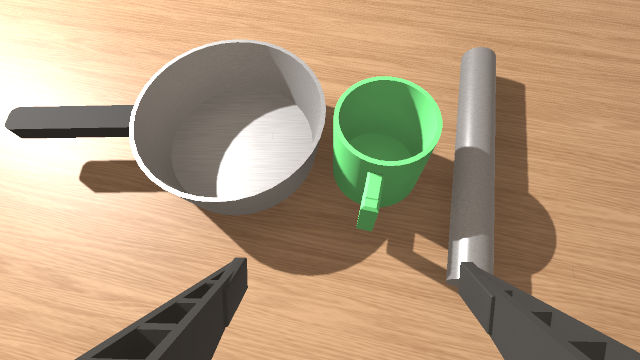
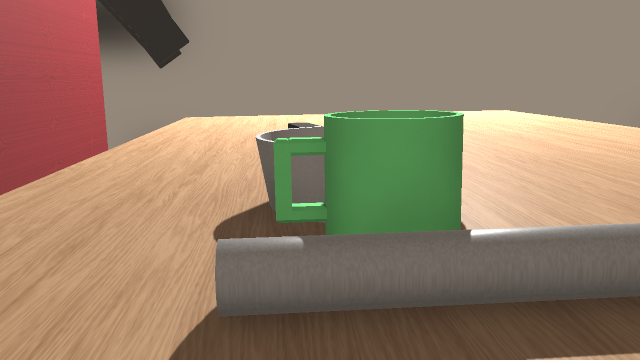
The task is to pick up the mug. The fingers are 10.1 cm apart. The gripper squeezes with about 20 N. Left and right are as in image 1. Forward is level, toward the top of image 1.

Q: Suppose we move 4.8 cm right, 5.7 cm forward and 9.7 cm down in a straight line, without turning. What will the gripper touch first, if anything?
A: The solid steel rod
